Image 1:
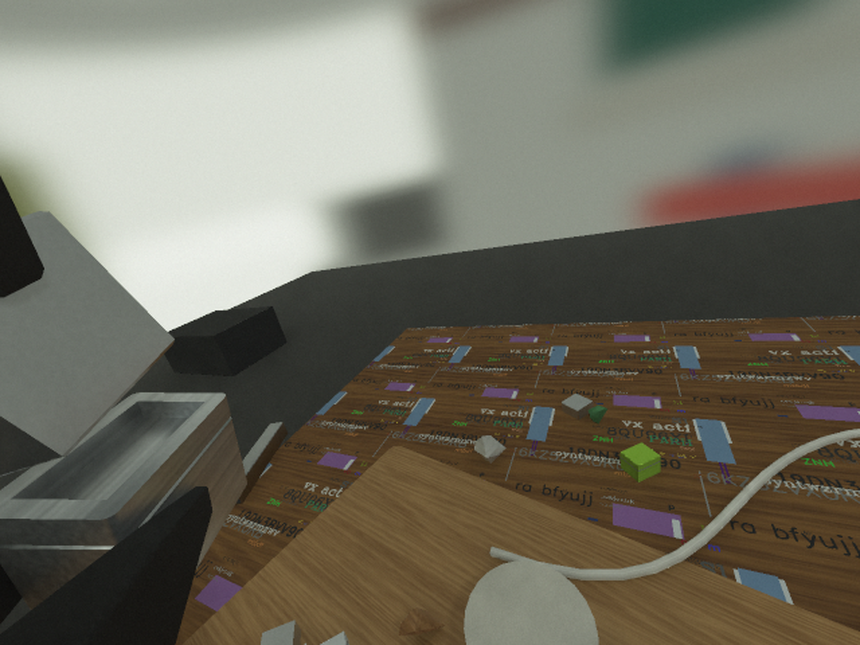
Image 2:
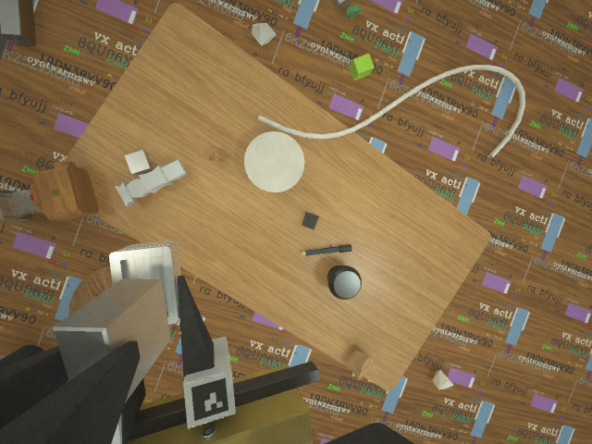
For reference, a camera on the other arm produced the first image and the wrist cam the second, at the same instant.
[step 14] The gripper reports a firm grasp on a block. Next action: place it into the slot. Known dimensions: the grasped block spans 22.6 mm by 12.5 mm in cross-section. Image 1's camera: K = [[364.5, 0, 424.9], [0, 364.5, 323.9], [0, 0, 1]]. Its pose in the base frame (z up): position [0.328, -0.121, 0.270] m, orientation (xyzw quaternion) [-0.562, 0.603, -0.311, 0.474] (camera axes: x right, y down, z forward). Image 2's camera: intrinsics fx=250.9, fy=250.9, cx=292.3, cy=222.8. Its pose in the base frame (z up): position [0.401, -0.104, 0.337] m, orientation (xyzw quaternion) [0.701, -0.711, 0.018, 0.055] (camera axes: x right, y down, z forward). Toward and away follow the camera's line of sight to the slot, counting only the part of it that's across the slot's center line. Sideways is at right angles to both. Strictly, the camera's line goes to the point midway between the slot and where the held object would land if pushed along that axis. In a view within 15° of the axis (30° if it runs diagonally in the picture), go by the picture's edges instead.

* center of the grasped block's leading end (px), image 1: (99, 401)
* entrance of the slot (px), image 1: (125, 441)
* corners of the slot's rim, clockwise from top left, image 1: (10, 498), (137, 401), (205, 401), (106, 499)
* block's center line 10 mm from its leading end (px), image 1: (35, 351)
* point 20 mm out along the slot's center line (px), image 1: (81, 332)
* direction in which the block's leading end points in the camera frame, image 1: [0.38, 0.77, 0.52]
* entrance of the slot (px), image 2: (145, 289)
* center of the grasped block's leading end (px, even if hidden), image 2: (148, 309)
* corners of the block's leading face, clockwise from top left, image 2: (125, 279), (160, 280), (169, 336), (137, 336)
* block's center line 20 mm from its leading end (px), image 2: (101, 356)
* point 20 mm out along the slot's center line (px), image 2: (128, 309)
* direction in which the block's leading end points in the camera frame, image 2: [0.04, -0.27, 0.96]
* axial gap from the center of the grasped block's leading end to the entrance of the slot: 10.8 mm
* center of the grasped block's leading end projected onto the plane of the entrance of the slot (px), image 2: (155, 298)
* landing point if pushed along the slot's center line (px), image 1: (123, 459)

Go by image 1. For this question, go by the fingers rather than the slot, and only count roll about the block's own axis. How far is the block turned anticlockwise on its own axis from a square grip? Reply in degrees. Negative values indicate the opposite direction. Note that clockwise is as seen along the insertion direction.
0

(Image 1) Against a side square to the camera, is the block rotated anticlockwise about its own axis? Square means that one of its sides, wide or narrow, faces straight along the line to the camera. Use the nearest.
yes

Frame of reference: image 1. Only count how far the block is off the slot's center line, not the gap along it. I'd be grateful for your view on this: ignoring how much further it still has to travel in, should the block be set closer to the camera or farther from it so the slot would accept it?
farther

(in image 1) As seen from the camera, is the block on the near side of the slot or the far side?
near

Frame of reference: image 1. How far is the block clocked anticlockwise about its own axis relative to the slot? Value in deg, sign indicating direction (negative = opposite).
-2

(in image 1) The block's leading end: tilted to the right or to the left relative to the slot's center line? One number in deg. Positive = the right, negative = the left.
23
